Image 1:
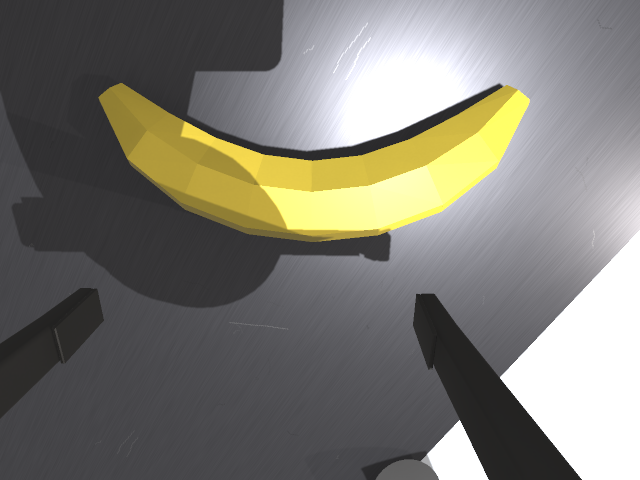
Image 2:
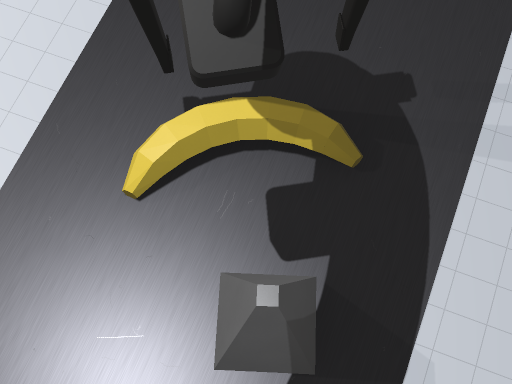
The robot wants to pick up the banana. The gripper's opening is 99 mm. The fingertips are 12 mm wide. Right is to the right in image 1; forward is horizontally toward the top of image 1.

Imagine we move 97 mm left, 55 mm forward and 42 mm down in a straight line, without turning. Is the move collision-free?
No
